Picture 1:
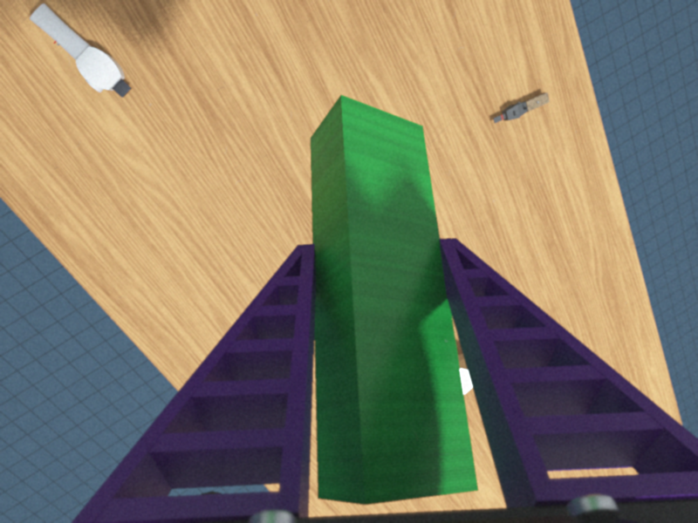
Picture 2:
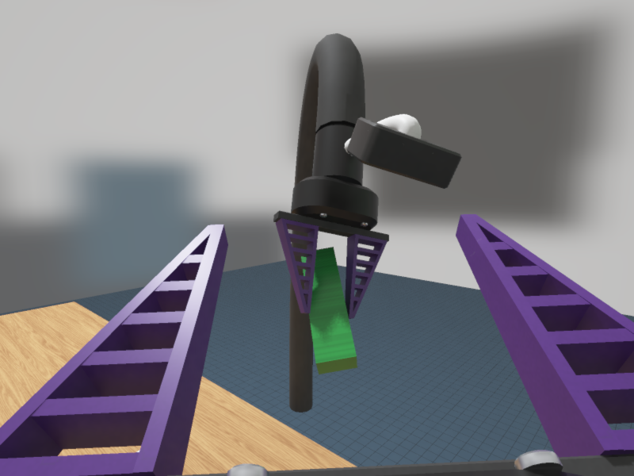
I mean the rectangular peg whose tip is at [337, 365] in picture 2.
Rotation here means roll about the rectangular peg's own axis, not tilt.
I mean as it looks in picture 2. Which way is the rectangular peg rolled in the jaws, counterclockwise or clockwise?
counterclockwise
